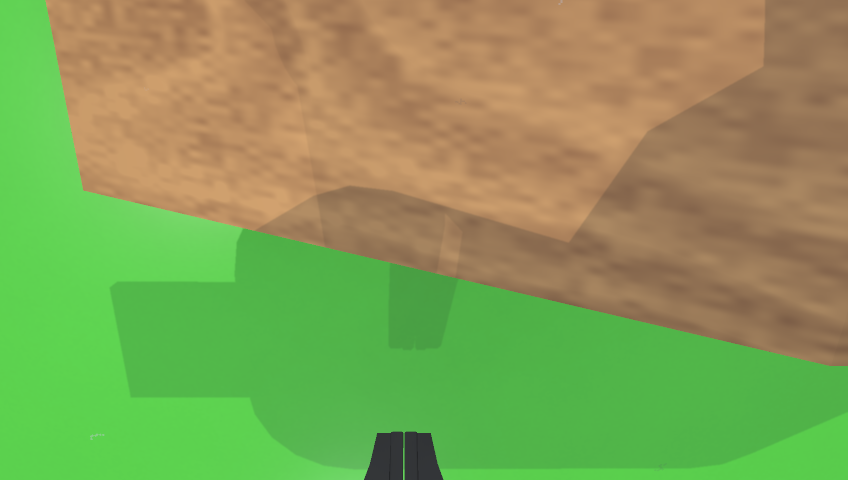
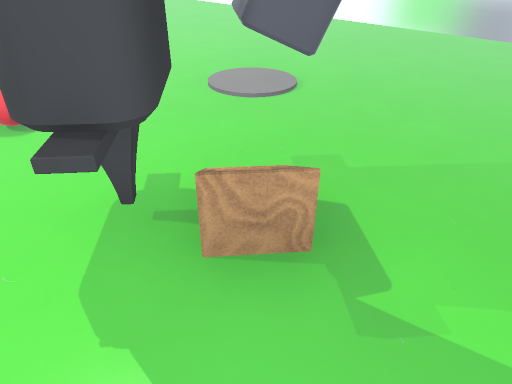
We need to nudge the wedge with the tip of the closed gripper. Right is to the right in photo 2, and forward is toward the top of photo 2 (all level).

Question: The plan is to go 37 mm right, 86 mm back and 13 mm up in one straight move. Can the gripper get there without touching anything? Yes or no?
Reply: Yes
